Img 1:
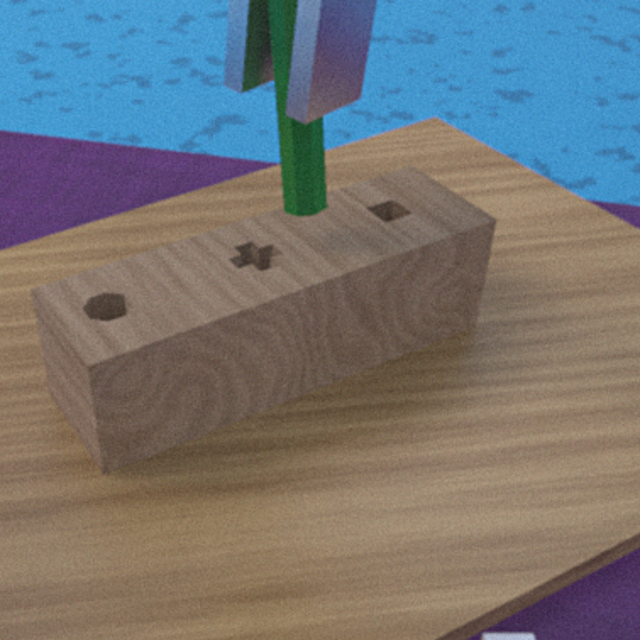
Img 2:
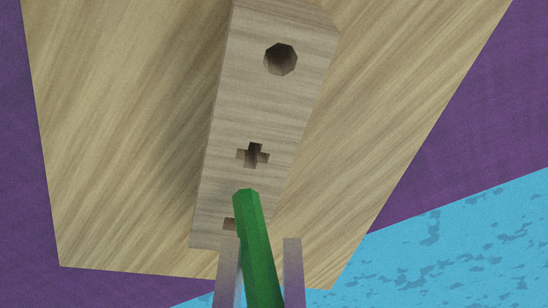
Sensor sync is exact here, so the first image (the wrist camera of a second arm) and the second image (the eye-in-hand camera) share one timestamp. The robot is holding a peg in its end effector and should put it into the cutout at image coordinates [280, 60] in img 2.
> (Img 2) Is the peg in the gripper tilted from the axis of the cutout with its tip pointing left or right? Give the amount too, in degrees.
Left, 7 degrees
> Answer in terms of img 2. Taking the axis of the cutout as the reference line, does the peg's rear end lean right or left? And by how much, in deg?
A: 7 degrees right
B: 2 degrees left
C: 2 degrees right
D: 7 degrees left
A
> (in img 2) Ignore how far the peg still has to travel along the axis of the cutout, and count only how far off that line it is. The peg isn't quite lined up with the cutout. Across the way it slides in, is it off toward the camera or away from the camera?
away
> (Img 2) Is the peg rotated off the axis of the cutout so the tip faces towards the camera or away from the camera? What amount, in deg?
0 degrees
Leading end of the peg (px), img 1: [305, 207]
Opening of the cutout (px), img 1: [107, 306]
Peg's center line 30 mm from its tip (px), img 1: [294, 33]
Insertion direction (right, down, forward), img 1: [0.05, 0.75, 0.66]
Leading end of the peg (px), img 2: [245, 198]
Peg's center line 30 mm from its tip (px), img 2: [262, 292]
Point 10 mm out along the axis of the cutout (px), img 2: [284, 78]
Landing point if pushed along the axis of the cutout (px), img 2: [245, 182]
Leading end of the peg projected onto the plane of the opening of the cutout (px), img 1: [303, 239]
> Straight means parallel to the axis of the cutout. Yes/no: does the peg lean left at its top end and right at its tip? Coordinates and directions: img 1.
yes
